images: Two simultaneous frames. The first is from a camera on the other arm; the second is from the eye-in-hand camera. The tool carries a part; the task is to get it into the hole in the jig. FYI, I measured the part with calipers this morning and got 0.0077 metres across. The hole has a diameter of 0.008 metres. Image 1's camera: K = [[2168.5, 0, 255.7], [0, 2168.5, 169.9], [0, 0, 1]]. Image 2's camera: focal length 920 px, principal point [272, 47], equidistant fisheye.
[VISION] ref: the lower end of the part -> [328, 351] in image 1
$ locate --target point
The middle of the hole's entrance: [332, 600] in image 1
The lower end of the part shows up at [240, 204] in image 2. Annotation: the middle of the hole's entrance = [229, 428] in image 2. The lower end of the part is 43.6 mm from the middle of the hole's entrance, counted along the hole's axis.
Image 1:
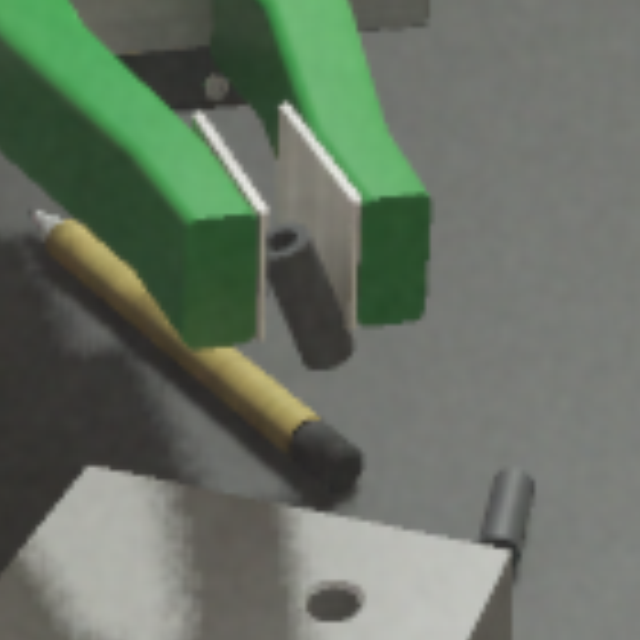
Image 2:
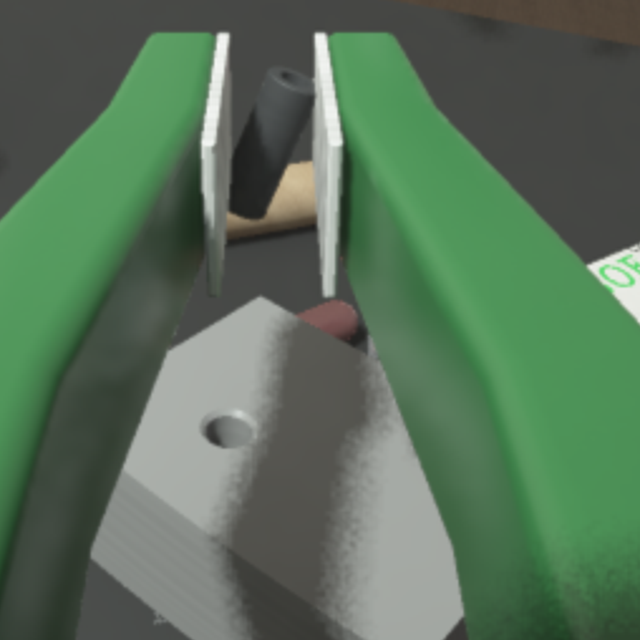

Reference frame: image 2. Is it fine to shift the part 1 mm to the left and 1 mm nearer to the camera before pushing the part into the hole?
Not yet. That move goes the wrong way. Swing the part's rear end 17° to the left and 3° nearer to the camera, pivoting on its tip. Move the part 1 mm to the right and 1 mm nearer to the camera. Then guide it straight in.
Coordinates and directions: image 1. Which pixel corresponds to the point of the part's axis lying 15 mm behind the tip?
[294, 270]
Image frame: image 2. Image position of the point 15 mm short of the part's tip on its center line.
[280, 114]
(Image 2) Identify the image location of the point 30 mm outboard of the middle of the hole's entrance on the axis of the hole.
[242, 284]
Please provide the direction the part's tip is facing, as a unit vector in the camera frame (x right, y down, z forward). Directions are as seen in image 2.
[-0.37, 0.88, 0.28]
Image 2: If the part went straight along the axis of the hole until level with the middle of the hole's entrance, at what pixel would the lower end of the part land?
[221, 425]
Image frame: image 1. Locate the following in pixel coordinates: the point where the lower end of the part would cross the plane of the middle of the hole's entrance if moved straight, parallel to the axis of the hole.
[341, 601]
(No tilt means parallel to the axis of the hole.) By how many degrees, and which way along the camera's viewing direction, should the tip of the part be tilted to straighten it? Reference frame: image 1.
7° toward the camera
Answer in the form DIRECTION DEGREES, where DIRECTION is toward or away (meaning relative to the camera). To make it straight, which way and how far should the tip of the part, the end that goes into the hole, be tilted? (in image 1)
toward 7
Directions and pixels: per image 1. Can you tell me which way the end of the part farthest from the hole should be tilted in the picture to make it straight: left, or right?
Right
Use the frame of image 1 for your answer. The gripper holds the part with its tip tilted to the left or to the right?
The tip is tilted to the right.
